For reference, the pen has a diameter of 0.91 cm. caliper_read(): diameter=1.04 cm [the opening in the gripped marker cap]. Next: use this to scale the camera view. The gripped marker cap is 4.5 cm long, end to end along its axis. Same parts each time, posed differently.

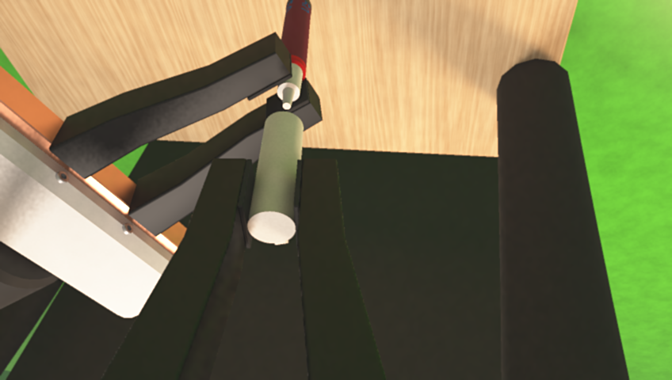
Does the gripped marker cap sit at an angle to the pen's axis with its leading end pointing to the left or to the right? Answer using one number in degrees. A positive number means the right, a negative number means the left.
0

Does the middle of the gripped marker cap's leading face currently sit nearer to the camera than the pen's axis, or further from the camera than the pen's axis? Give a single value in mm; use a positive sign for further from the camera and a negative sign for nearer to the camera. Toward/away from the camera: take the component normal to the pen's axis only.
0

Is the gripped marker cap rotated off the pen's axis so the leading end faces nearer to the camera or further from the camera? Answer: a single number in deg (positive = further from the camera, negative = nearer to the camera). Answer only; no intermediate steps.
0

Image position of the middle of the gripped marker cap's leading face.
(284, 126)

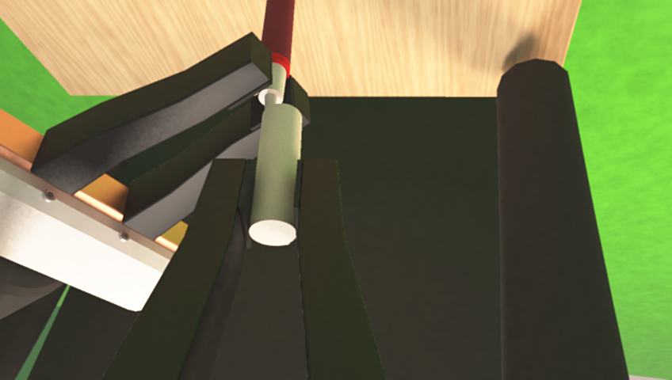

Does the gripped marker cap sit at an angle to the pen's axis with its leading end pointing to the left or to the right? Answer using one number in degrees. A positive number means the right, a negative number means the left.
0

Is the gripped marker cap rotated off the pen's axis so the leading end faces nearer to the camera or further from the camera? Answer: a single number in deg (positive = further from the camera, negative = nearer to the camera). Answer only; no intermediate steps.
0

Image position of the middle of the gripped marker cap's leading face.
(282, 117)

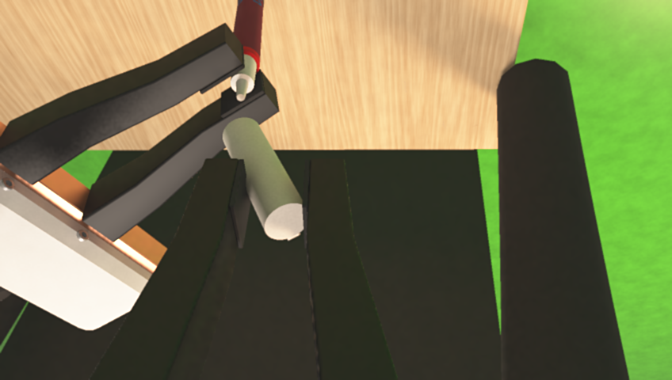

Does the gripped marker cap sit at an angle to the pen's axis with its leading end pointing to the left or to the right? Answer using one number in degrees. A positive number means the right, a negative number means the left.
-19

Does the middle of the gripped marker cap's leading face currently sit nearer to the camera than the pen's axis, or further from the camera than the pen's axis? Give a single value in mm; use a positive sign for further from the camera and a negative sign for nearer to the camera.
6

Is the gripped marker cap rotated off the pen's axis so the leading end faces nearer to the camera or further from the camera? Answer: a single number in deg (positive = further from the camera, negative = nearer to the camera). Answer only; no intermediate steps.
6

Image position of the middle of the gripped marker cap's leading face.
(241, 133)

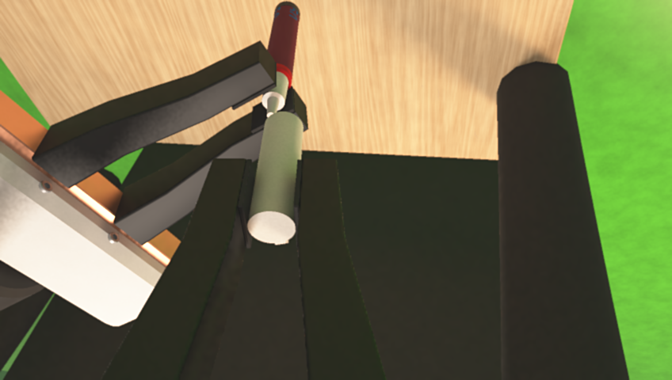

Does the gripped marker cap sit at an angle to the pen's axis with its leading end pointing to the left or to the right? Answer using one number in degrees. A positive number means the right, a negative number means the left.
0

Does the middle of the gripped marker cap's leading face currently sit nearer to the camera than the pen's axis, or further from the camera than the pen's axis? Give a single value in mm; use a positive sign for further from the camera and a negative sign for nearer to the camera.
-2

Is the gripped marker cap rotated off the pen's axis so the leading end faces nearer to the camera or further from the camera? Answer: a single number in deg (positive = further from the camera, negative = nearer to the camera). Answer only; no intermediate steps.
0

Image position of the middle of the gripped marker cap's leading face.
(284, 126)

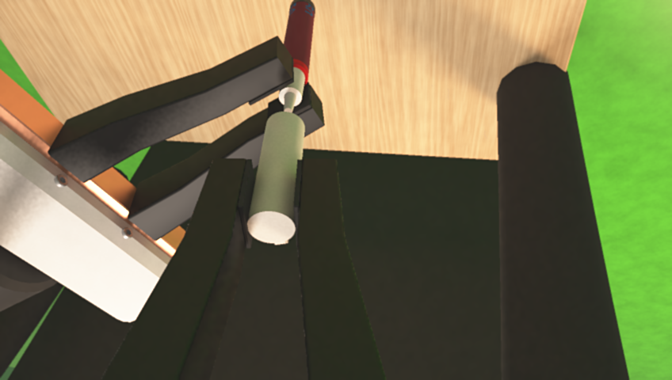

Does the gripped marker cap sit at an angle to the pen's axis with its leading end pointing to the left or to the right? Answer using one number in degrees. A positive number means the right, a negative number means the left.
0

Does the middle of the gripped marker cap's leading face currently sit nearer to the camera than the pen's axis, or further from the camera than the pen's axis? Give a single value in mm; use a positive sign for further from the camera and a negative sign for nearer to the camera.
0

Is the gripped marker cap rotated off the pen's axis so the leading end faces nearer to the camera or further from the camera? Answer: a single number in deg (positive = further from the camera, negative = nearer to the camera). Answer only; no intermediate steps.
0

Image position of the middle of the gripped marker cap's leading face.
(285, 127)

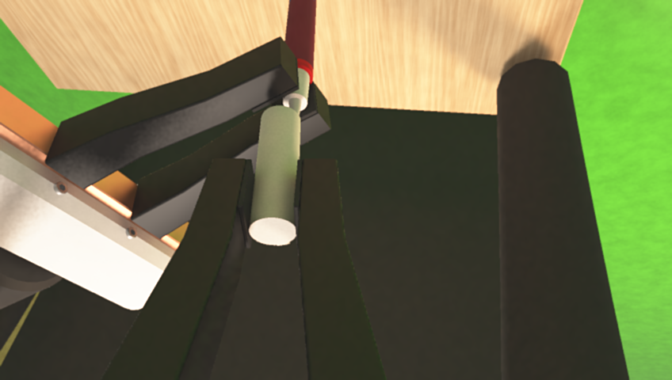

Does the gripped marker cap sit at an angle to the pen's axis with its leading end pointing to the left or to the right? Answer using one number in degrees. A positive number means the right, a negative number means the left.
-1

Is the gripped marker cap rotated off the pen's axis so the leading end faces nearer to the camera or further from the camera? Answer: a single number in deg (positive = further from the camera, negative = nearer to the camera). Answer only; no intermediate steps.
2

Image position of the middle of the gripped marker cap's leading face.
(280, 119)

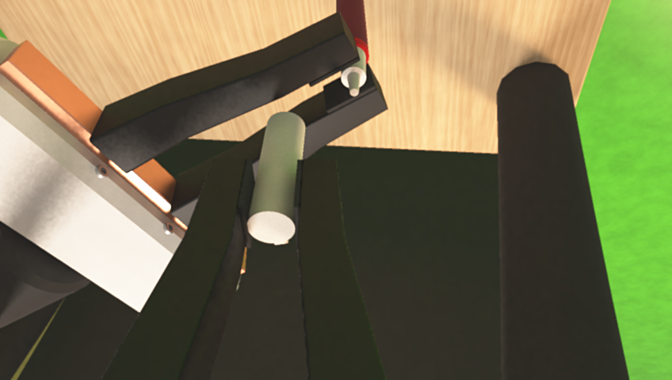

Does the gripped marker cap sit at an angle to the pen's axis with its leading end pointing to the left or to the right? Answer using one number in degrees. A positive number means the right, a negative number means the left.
1

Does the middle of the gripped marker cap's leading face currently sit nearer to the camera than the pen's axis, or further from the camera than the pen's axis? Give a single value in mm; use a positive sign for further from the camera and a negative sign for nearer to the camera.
14

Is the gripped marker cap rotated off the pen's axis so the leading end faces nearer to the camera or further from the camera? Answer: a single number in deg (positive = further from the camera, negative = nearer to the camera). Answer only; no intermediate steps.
0

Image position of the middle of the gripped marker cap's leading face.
(286, 126)

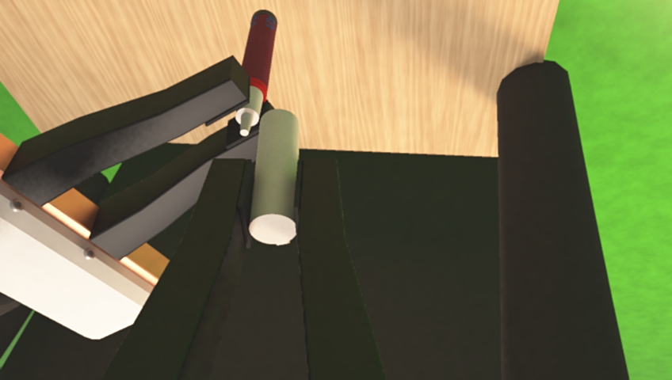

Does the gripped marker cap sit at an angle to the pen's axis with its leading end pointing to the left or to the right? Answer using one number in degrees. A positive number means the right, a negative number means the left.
-2

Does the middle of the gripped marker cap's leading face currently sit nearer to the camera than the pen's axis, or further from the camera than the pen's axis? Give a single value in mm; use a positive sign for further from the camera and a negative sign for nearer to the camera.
-8

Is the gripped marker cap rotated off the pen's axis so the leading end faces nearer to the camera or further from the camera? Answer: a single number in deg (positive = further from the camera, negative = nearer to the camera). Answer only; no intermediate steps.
-1

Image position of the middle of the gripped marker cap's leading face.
(279, 123)
